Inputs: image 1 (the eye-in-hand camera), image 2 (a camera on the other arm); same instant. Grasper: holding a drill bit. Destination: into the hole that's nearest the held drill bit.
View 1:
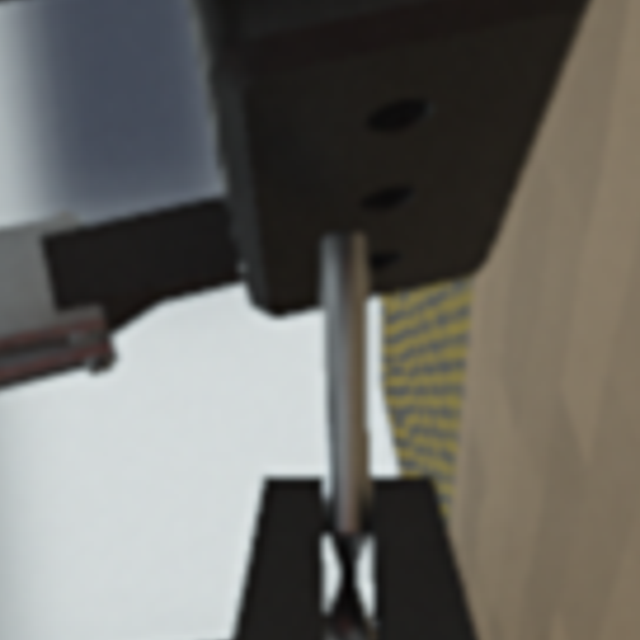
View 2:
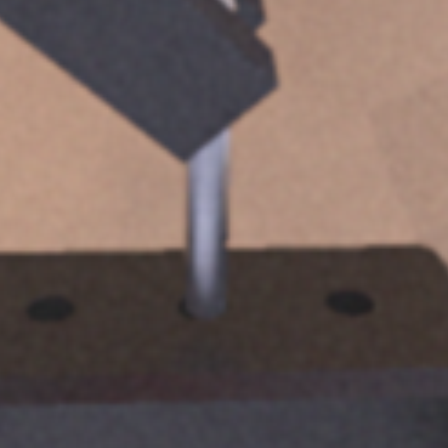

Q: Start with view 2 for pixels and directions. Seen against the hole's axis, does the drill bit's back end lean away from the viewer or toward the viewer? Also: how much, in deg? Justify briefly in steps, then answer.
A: If it were straight, the drill bit would be seen about 58° from end-on
It's seen about 45° from end-on
Its back end leans 58 - 45 = 13° toward the viewer, so its leading end points away from the viewer
Final answer: toward, 13 deg

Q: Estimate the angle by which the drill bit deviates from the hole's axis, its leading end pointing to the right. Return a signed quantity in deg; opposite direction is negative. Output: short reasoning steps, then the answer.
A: Leading end at [205, 307]
20 mm back along its center line: [207, 168]
If it were straight, that would be at [208, 146]
The difference has a component of 0.7 px to the left
At about 9.64 px/mm, that's 0.7 / 9.64 = 0.1 mm
Its back end leans asin(0.1 / 20) = 0° that way
Final answer: 0

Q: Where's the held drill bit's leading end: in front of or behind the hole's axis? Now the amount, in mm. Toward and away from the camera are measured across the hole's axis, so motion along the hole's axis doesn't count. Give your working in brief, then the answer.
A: View 2: leading end at [205, 307], hole at [201, 305]
View 1: leading end at [345, 236], hole at [386, 199]
Let g be the gap along the axis, d the offset away from view 2's camera, and s the offset to the right in view 2
s ≈ 0.5 mm
In view 2 it looks -0.2 mm out along the axis: 0.85 g + 0.53 d = -0.2
In view 1 it looks -5.2 mm across the axis (right is positive): 0.98 d - 0.22 s = -5.2
Solving: g = 3.0 mm, d = -5.2 mm
Final answer: in front, 5.2 mm
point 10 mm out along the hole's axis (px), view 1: [409, 285]
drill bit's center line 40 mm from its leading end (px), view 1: [348, 612]
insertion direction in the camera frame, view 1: [-0.22, -0.95, 0.23]
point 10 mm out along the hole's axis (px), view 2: [202, 233]
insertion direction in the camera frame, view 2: [0.00, 0.83, 0.56]
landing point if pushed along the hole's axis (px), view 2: [205, 328]
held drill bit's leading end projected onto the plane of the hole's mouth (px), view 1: [339, 211]

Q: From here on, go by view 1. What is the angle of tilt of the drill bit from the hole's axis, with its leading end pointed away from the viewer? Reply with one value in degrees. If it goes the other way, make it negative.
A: +3
